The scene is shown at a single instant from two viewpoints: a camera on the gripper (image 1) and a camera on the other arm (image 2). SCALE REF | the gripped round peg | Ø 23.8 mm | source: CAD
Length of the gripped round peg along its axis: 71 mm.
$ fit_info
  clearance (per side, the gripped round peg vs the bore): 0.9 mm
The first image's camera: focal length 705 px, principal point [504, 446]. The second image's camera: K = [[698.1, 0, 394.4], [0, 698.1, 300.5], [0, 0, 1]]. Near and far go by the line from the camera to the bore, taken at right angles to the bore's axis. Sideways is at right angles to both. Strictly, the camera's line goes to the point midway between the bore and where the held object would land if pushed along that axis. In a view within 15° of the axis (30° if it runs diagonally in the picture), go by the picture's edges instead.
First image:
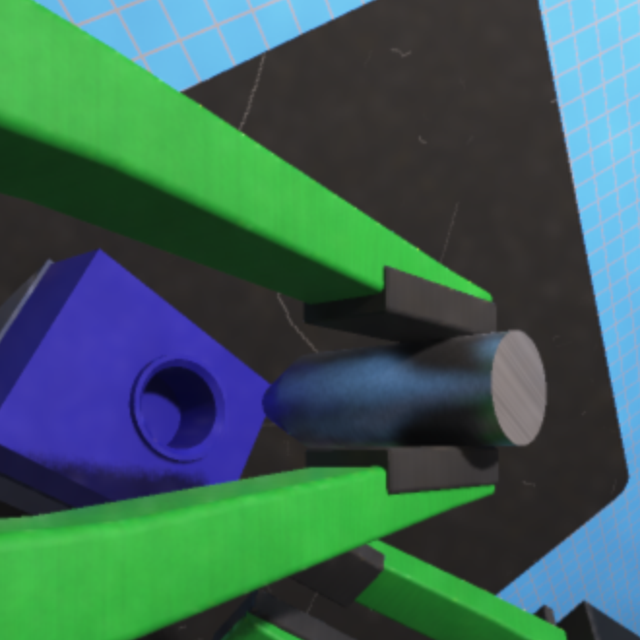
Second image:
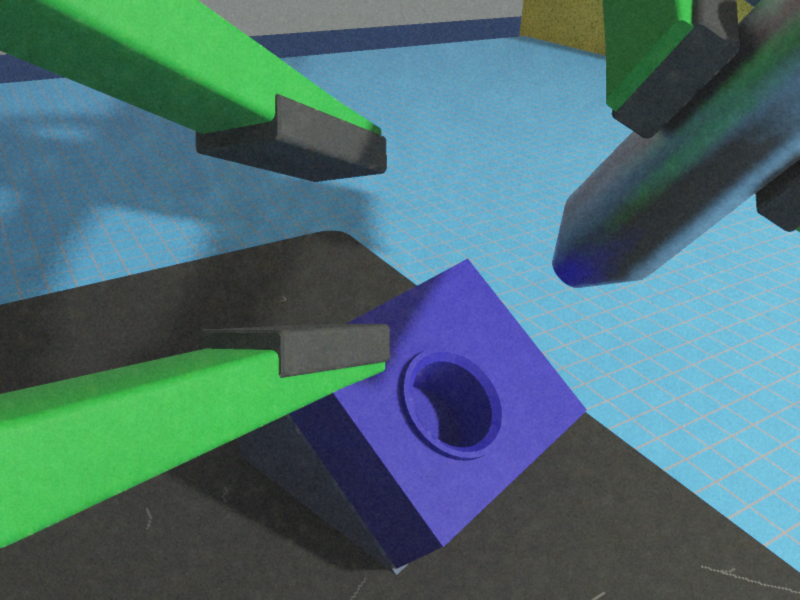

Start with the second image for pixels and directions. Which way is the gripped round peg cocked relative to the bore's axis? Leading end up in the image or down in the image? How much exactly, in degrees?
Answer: Down, 1°
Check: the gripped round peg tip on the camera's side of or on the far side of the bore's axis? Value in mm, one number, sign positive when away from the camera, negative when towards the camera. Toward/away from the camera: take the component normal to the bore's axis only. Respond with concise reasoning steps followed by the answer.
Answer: The second image: leading end at [569, 270], bore at [456, 400]
The first image: leading end at [276, 404], bore at [184, 407]
Let g be the gap along the axis, d the offset away from the second image's camera, and s the offset downward in the second image
s ≈ -7.6 mm
In the second image it looks 38.5 mm out along the axis: 0.65 g + 0.76 d + 0.02 s = 38.5
In the first image it looks 21.5 mm out along the axis: 0.59 g - 0.65 d + 0.47 s = 21.5
Solving: g = 50.7 mm, d = 7.5 mm
Answer: 7.5
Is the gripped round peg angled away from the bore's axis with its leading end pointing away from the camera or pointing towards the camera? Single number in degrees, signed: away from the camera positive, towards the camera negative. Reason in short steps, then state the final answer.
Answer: If it were straight, the gripped round peg would be seen about 54° from end-on
It's seen about 53° from end-on
Its tail end leans 54 - 53 = 1° towards the camera, so its leading end points away from the camera
Answer: 1
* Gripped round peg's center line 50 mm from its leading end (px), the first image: [436, 393]
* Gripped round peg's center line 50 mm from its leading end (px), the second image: [743, 114]
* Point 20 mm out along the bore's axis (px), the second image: [497, 368]
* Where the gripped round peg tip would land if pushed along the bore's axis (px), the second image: [455, 365]
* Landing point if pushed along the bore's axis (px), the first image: [154, 417]
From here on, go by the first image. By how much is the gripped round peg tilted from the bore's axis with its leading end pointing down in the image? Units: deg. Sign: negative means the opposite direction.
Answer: -2
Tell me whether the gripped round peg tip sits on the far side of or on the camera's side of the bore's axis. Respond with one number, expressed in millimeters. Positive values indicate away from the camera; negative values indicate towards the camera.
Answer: -10.6
